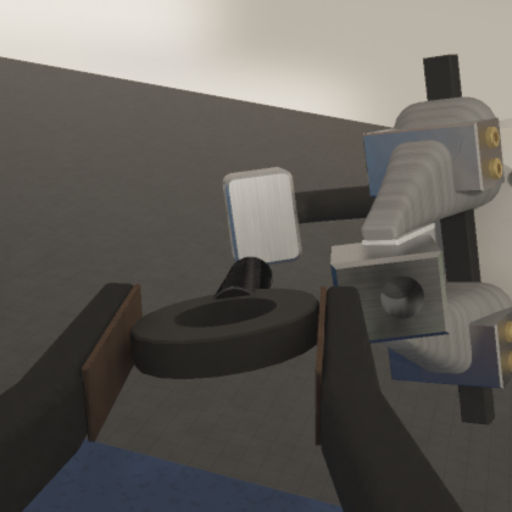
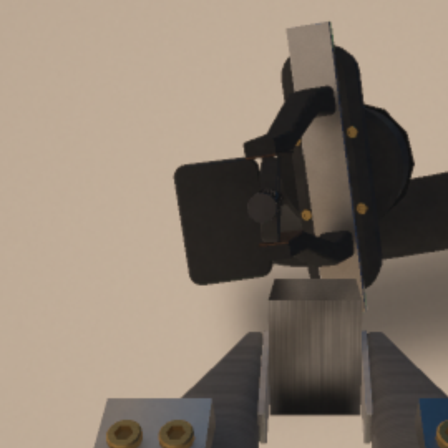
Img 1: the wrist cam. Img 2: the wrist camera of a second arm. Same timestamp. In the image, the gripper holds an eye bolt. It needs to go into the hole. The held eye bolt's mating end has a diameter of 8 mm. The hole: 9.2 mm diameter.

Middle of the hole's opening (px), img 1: [402, 297]
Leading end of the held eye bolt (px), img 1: [251, 277]
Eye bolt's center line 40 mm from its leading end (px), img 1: [221, 342]
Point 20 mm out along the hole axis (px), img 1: [410, 322]
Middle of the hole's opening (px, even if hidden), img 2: [313, 339]
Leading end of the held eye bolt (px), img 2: [262, 207]
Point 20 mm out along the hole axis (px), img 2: [314, 318]
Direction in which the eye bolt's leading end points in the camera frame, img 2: [0.00, 0.18, -0.98]
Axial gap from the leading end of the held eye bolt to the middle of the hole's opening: 25.1 mm
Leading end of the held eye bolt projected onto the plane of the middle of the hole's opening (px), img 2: [254, 218]
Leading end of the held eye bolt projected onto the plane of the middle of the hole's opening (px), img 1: [264, 252]
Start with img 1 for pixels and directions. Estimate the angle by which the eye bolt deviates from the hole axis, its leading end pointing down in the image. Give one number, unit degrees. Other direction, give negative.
0
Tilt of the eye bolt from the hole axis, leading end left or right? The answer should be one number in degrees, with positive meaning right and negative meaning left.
-1
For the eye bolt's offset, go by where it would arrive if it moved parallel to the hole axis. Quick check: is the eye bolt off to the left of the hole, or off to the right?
It's off to the left.
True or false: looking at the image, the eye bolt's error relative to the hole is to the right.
False
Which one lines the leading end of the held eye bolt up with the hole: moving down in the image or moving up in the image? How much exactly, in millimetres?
Down, 9.7 mm
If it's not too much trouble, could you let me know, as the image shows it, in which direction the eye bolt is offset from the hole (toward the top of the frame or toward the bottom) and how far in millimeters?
Toward the top of the frame, 9.7 mm
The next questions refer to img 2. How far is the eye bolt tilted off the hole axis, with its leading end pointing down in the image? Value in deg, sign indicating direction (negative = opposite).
-1
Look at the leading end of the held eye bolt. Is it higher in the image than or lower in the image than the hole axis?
Higher
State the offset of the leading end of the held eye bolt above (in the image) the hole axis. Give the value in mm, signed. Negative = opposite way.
+27.6
